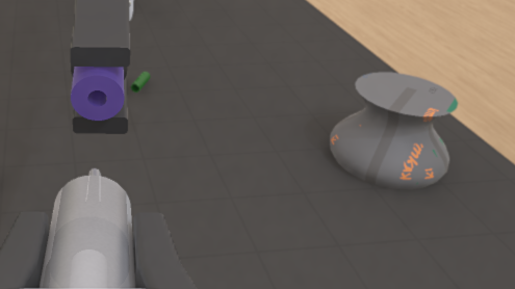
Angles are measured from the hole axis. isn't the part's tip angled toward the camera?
no

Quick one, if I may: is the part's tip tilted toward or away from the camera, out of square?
Away

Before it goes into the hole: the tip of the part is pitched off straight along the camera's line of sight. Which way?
Away from the lens

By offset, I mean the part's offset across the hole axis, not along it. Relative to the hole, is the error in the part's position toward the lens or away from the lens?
Away from the lens
